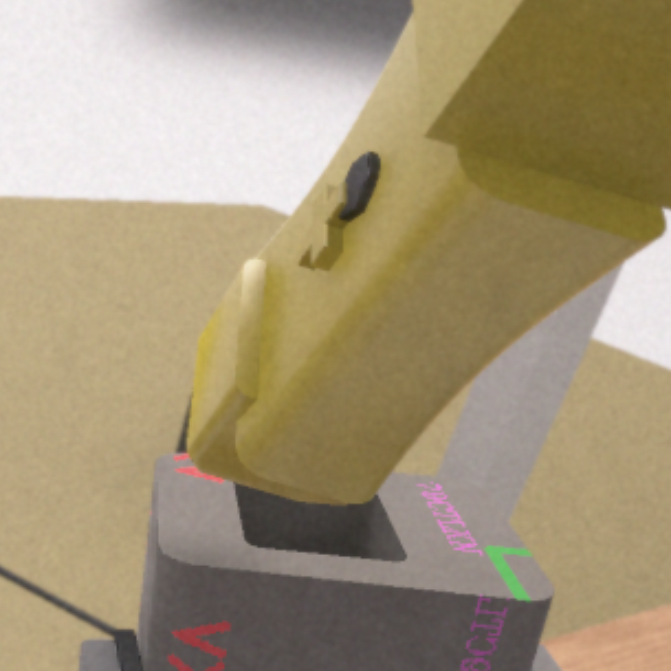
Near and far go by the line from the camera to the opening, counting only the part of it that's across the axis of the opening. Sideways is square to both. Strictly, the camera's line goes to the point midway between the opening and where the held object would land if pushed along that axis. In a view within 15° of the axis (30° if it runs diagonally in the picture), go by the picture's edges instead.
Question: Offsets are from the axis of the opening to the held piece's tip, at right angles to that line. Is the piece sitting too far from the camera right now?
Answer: No
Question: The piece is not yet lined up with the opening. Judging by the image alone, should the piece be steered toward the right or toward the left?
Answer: Toward the right
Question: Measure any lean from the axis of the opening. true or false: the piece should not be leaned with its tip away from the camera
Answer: true
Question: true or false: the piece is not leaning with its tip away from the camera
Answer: false
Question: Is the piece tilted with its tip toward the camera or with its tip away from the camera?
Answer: It's tilted 29° with its tip away from the camera.
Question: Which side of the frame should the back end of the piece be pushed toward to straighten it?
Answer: Left
